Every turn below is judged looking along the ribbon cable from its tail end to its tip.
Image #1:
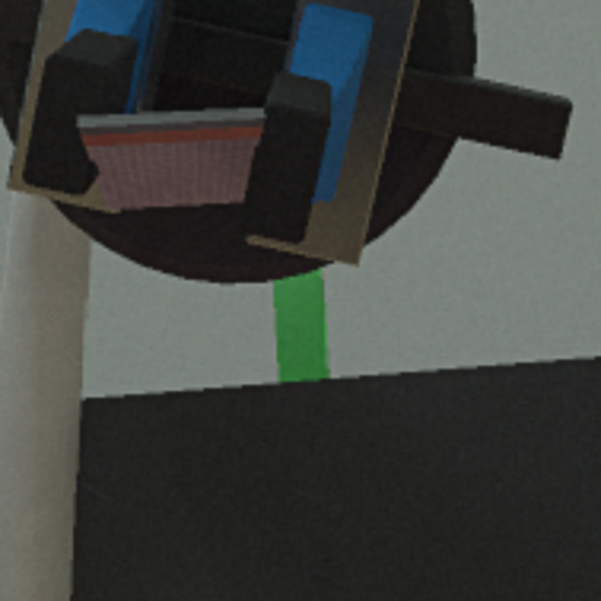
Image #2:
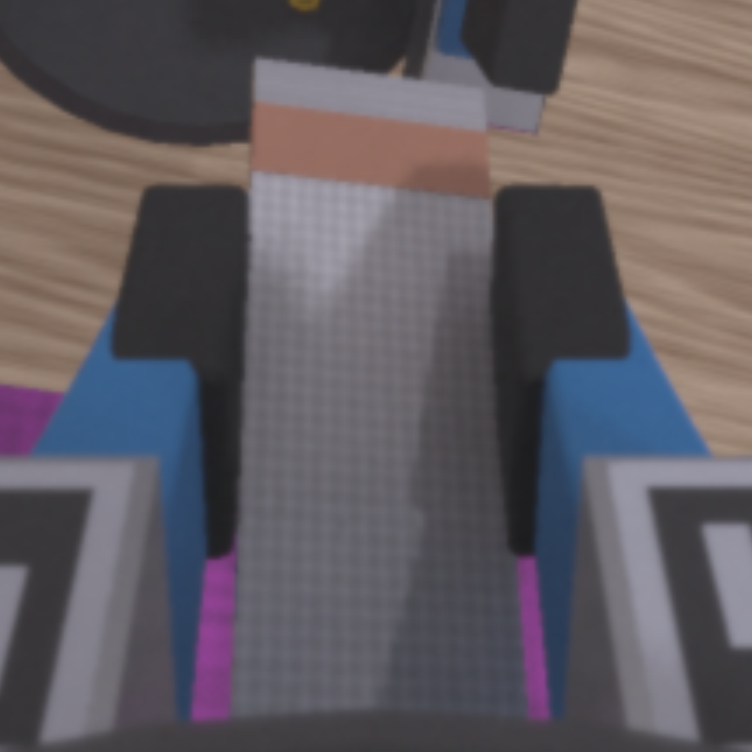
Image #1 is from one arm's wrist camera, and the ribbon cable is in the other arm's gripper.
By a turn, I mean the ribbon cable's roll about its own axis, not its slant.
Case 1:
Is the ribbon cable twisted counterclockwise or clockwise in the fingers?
Clockwise
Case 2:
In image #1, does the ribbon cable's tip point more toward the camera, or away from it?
Toward
